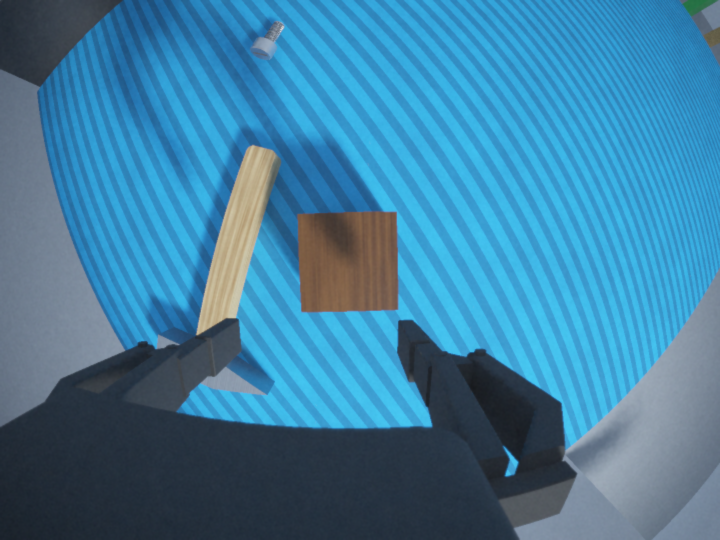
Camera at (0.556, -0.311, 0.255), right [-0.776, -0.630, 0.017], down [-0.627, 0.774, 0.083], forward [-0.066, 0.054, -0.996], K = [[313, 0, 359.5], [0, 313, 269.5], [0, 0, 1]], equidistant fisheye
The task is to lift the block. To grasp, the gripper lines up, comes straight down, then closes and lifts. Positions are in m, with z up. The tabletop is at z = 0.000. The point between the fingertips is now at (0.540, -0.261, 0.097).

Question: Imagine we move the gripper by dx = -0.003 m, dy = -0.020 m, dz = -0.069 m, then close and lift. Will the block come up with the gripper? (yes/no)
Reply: yes

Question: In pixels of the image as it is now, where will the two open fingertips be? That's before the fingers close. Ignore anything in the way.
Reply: (290, 291) and (405, 291)

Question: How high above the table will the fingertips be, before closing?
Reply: 0.028 m

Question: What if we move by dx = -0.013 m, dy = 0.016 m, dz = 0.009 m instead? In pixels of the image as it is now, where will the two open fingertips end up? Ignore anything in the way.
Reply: (238, 375) and (398, 378)

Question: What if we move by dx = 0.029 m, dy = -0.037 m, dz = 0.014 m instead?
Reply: (227, 248) and (404, 247)

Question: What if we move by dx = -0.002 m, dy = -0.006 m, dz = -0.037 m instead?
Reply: (266, 314) and (397, 315)

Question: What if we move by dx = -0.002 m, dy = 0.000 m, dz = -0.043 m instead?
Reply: (264, 319) and (390, 320)
